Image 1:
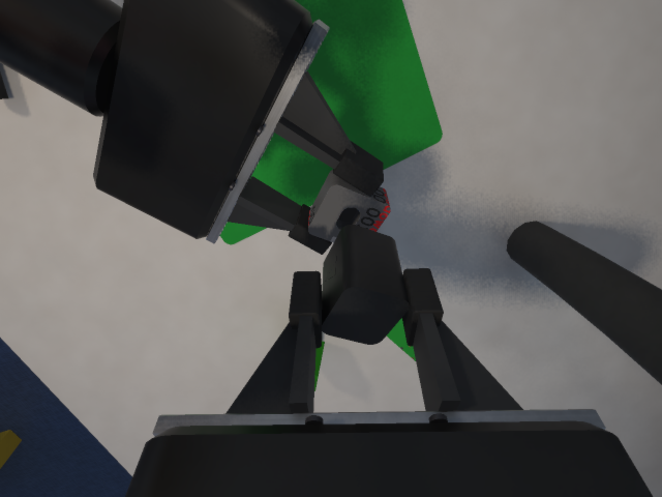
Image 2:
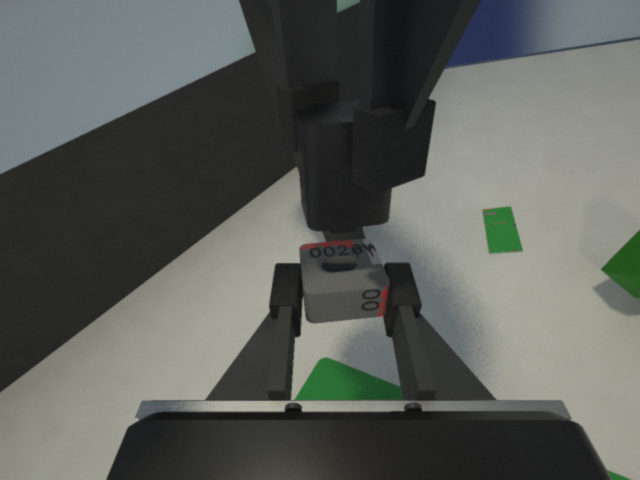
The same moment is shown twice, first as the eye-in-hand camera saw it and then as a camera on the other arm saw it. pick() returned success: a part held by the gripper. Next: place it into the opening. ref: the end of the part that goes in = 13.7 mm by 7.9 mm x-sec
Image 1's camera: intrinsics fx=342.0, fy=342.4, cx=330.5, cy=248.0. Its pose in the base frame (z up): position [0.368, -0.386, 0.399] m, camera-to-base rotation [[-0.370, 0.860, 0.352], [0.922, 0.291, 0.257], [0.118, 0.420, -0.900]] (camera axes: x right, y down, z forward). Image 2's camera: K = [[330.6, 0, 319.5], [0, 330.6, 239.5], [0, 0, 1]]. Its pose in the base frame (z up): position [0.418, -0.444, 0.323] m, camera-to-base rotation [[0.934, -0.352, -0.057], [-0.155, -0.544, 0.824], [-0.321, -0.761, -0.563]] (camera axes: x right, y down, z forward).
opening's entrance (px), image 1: [348, 219]
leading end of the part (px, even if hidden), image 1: [357, 243]
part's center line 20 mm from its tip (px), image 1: [359, 272]
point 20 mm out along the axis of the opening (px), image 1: [349, 244]
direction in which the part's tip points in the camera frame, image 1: [0.00, -0.65, 0.76]
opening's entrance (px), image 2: [339, 264]
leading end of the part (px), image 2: [343, 227]
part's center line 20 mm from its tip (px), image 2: [343, 182]
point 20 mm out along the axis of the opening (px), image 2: [340, 222]
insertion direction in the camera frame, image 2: [0.02, 0.83, 0.55]
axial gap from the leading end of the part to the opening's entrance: 14 mm
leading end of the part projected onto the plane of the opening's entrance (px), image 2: [342, 255]
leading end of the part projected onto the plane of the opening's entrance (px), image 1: [355, 226]

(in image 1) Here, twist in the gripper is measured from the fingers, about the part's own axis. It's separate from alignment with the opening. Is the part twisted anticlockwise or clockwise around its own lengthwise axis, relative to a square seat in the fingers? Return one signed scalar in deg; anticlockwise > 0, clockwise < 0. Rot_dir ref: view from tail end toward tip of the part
-24

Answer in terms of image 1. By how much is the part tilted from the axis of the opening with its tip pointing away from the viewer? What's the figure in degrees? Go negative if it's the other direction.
1

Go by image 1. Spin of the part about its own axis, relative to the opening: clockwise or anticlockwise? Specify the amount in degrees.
3° anticlockwise

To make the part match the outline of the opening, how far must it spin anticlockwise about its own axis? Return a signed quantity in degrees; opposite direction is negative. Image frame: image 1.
-3

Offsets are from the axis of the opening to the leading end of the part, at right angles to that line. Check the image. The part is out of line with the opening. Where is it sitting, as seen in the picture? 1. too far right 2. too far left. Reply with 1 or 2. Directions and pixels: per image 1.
1

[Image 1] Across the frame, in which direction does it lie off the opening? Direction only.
right

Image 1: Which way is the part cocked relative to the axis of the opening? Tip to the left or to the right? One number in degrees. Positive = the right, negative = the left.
0

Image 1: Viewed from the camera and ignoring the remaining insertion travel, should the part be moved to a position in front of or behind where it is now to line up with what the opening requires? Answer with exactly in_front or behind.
in_front

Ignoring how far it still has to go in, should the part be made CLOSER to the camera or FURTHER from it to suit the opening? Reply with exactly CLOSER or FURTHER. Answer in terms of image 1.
CLOSER
